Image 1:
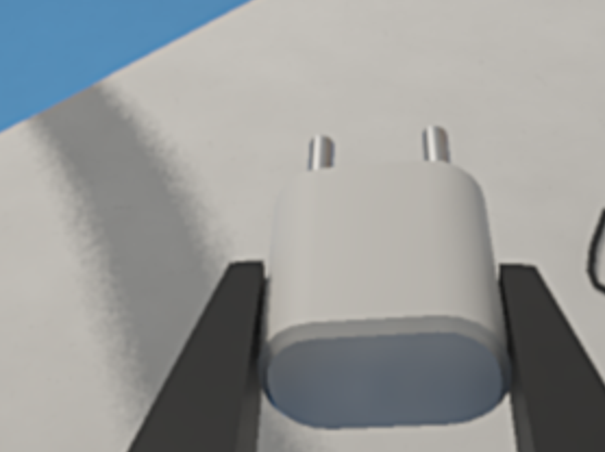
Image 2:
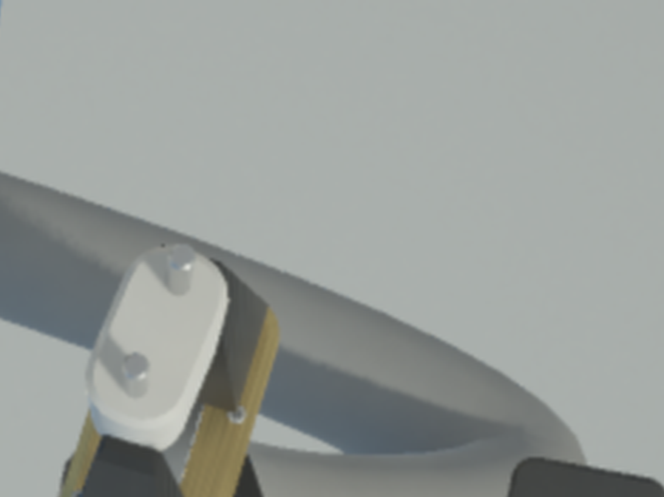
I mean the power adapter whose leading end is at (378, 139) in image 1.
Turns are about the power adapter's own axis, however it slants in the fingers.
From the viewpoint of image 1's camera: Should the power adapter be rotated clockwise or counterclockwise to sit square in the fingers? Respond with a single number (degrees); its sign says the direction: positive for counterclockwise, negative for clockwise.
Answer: -5
